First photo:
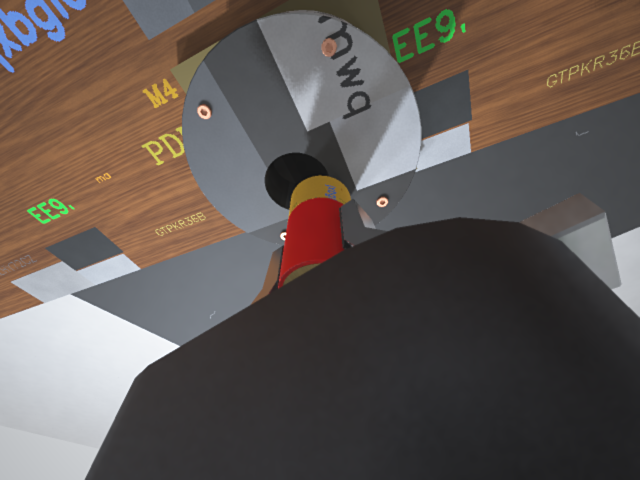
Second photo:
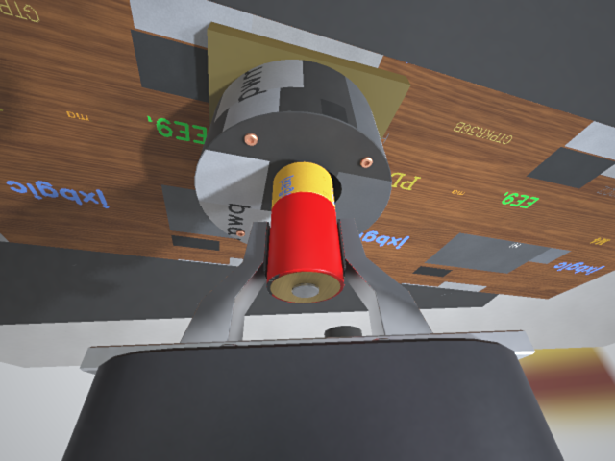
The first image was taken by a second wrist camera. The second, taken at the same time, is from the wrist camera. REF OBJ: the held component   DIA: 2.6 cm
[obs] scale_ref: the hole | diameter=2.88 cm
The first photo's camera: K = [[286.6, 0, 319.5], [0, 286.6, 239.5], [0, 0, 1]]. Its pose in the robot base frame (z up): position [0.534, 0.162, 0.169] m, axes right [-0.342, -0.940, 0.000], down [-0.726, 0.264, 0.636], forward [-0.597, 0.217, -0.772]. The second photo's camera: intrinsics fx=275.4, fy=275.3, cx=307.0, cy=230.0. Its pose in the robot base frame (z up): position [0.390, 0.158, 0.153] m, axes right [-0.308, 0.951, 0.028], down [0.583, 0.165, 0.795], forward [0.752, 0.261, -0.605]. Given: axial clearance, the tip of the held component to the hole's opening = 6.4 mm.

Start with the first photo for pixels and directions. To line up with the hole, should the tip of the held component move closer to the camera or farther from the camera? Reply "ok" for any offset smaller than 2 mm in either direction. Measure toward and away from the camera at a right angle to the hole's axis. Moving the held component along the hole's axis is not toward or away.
closer

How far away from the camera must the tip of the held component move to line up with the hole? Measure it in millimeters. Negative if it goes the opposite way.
-5

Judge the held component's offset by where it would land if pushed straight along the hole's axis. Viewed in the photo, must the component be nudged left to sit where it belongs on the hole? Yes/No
Yes

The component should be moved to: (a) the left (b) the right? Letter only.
a
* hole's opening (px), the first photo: (297, 184)
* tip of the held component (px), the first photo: (320, 202)
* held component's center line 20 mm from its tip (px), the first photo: (321, 230)
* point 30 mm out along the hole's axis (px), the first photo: (292, 224)
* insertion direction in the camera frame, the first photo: [0.00, -0.64, 0.77]
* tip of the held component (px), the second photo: (302, 184)
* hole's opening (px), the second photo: (312, 191)
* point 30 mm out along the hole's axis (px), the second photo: (315, 242)
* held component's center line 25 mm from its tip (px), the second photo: (303, 229)
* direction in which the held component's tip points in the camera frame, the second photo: [-0.03, -0.79, 0.61]
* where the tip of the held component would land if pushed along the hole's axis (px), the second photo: (302, 175)
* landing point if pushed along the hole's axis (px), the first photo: (320, 194)

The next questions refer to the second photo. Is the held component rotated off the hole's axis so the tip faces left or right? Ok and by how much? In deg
0°
